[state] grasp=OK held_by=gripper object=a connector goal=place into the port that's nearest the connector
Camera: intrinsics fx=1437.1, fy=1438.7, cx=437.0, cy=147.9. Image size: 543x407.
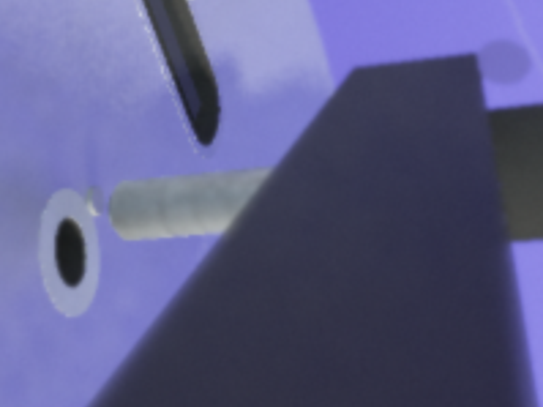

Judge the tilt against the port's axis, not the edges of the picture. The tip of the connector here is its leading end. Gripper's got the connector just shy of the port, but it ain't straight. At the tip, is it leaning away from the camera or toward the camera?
Away
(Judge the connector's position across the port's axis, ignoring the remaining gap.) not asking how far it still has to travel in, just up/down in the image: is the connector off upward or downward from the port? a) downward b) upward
b
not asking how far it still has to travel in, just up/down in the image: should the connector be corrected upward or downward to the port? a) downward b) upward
a
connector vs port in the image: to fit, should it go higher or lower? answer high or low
low
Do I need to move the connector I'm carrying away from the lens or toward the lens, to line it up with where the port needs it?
I need to move it toward the lens.
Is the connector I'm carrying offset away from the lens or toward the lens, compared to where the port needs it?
It's offset away from the lens.
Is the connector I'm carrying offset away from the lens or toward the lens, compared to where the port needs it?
It's offset away from the lens.
